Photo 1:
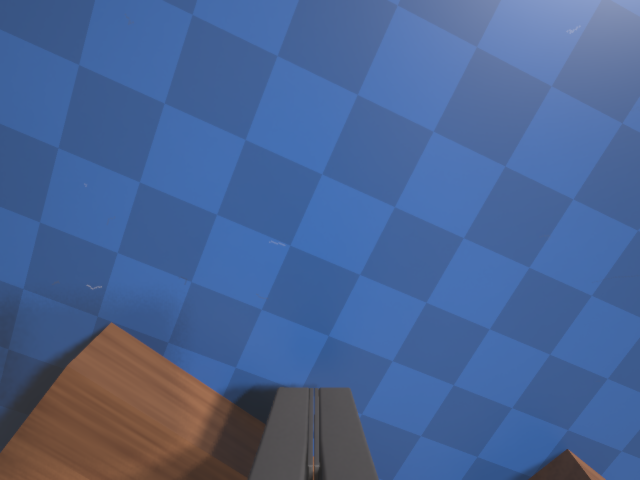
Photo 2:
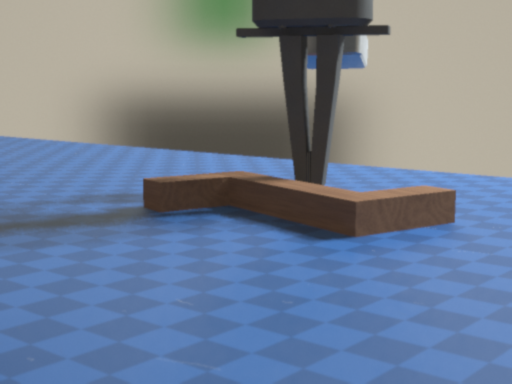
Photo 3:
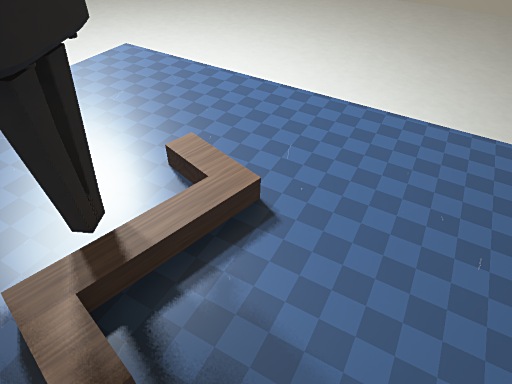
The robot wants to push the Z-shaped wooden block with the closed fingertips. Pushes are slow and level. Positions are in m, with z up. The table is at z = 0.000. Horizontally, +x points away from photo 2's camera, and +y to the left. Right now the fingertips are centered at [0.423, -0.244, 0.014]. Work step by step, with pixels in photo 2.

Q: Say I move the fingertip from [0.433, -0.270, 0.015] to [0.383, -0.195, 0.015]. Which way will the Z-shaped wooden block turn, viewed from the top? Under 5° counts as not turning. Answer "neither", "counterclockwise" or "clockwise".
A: Center of mass: [290, 199]
Path: [346, 181] to [239, 191]
Looking along the push, its line passes 0.018 m right of the center of mass.
Pushing on the right turns it counterclockwise.
Answer: counterclockwise
